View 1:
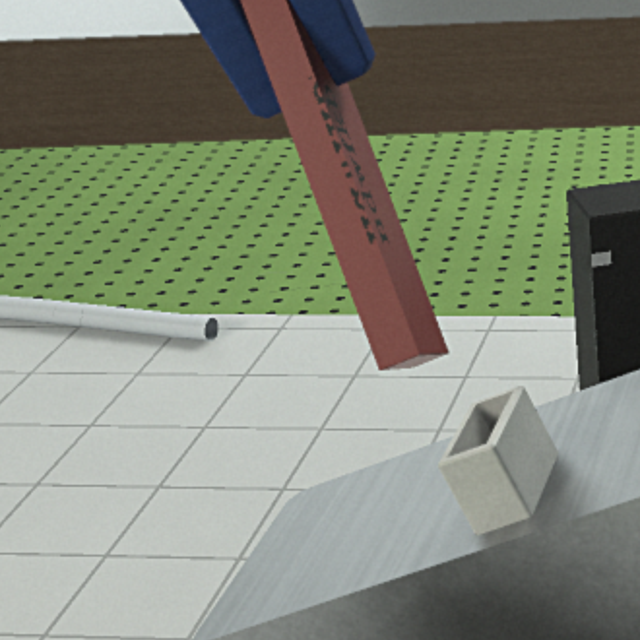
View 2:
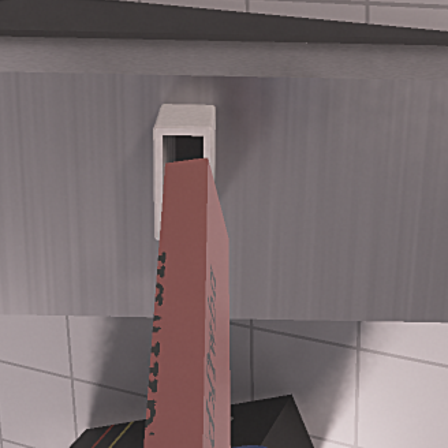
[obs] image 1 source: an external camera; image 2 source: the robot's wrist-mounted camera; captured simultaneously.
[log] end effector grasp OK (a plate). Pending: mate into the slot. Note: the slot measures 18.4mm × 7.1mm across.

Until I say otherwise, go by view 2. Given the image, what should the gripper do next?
Tilt the plate's back end 5 degrees left and 21 degrees to the near side, pivoting on its tip. Roll it 11 degrees clockwise, as seen from its back end. Shift the plate 2.9 mm left and 3.5 mm to the far side. Then slide it straight in.
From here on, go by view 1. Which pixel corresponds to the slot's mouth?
[481, 423]
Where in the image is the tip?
[415, 362]
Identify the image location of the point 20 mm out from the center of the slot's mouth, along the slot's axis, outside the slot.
[423, 316]
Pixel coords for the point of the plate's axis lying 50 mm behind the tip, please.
[304, 66]
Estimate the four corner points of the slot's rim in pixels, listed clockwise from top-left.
[476, 404], [513, 390], [486, 443], [447, 457]
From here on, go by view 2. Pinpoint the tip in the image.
[198, 201]
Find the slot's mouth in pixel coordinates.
[182, 185]
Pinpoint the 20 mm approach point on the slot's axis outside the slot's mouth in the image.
[173, 232]
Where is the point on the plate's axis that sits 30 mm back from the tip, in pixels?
[193, 360]
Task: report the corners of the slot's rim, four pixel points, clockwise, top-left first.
[162, 134], [203, 135], [202, 233], [163, 232]
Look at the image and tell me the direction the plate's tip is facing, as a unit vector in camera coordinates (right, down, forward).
[-0.02, -0.63, 0.78]
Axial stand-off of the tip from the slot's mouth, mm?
14.5 mm
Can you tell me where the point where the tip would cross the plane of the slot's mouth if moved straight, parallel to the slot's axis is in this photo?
[202, 169]
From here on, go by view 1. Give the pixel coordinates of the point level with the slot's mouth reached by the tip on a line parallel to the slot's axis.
[457, 438]
